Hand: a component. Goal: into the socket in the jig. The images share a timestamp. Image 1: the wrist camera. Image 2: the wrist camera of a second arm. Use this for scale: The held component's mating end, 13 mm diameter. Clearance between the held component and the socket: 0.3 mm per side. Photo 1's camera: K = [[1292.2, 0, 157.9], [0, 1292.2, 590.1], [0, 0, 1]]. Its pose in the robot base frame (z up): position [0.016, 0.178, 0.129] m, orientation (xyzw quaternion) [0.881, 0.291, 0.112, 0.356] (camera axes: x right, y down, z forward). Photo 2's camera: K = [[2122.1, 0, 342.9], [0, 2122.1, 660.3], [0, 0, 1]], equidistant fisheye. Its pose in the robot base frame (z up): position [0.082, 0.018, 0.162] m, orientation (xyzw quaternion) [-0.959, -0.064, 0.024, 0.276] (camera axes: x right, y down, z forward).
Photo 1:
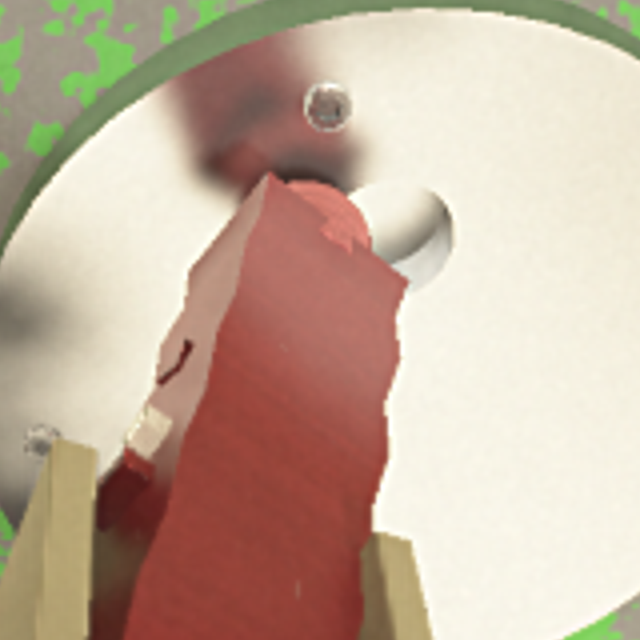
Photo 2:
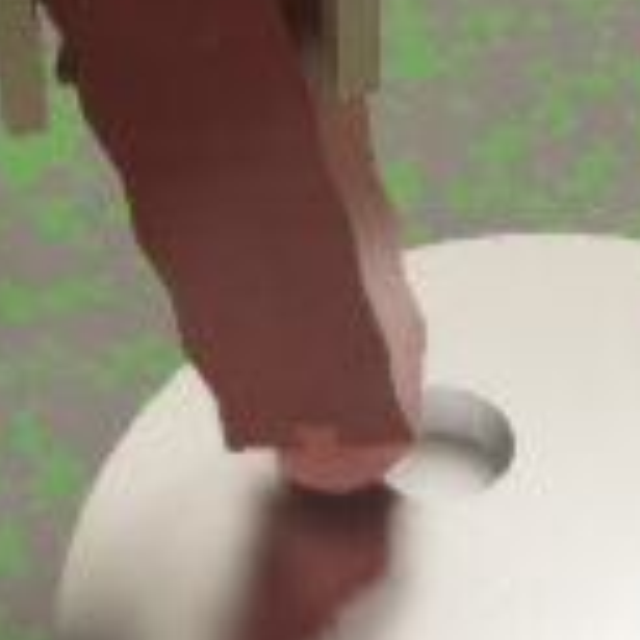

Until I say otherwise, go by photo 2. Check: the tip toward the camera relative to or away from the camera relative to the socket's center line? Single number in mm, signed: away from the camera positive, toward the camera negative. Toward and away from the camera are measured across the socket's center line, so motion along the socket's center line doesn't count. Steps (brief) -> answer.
Photo 2: tip at (343, 433), socket at (441, 442)
Photo 1: tip at (305, 241), socket at (387, 242)
Let g be the gap along the axis, d the offset away from photo 2's camera, and s the offset to the right in photo 2
s ≈ -8.8 mm
In photo 2 it looks 0.4 mm out along the axis: 0.62 g + 0.79 d + 0.03 s = 0.4
In photo 1 it looks -2.3 mm out along the axis: 0.5 g - 0.57 d + 0.65 s = -2.3
Solving: g = 4.1 mm, d = -2.4 mm
So: -2.4

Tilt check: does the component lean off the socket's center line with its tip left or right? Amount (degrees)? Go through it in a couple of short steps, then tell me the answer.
Tip at (343, 433)
50 mm back along its center line: (206, 38)
If it were straight, that would be at (336, 3)
The difference has a component of 127.7 px left
At about 14.05 px/mm, that's 127.7 / 14.05 = 9.1 mm
Its tail end leans asin(9.1 / 50) = 10° that way, so its tip points right
So: 10° right

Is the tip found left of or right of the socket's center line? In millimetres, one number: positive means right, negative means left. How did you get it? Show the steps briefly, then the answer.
Tip at (343, 433), socket at (441, 442)
Gap along the axis ≈ 4.1 mm
Pushed straight in, it lands at (344, 462)
Its miss has a component of 96.7 px left
Scale that way ≈ 10.97 px/mm
Offset = 96.7 / 10.97 = 8.8 mm
So: -8.8

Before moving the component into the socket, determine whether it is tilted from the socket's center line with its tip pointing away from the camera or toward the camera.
away
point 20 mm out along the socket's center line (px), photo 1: (413, 352)
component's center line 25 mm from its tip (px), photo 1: (272, 375)
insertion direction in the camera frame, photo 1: [0.01, -0.69, 0.72]
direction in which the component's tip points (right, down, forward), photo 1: [0.19, -0.65, 0.74]
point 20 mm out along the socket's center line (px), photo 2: (447, 296)
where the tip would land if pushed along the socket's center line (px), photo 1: (302, 221)
